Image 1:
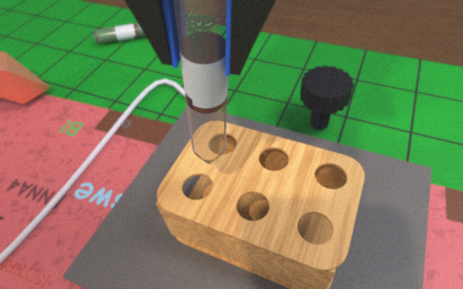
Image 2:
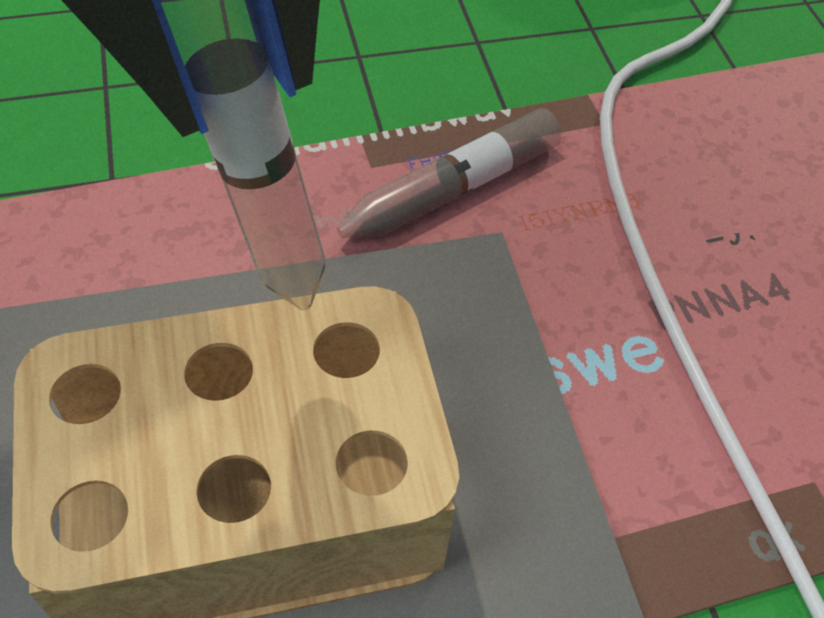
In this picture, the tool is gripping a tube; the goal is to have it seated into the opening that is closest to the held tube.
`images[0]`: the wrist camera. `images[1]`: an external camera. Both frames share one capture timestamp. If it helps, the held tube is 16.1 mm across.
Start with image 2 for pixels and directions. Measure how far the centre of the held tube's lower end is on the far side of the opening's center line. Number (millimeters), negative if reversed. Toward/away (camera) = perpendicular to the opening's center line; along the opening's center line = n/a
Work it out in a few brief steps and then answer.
Image 2: tip at x=304, y=303, opening at x=346, y=349
Image 1: tip at x=209, y=160, opening at x=197, y=186
Let g be the gap along the axis, d the offset away from image 2's camera, and s the offset to the right in image 2
s ≈ -10.2 mm
In image 2 it looks 11.6 mm out along the axis: 0.55 g + 0.84 d + 0.03 s = 11.6
In image 1 it looks 10.7 mm out along the axis: 0.56 g - 0.56 d + 0.62 s = 10.7
Solving: g = 26.9 mm, d = -3.5 mm
Final answer: -3.5

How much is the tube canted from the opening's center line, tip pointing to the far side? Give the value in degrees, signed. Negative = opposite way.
-2

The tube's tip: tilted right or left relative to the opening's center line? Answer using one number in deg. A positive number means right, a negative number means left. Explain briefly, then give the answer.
Tip at x=304, y=303
50 mm back along its center line: x=255, y=156
If it were straight, that would be at x=291, y=159
The difference has a component of 36.0 px left
At about 4.94 px/mm, that's 36.0 / 4.94 = 7.3 mm
Its top leans asin(7.3 / 50) = 8° that way, so its tip points right
Final answer: 8
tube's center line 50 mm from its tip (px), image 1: x=206, y=94
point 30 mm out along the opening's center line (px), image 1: x=188, y=154
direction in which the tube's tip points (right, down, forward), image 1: [-0.04, 0.55, 0.83]
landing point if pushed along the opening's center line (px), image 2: x=309, y=362
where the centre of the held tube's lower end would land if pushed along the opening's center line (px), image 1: x=215, y=188

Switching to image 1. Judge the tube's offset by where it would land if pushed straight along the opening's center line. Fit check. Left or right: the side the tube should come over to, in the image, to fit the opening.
Left

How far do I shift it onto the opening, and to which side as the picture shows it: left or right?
9.6 mm to the left
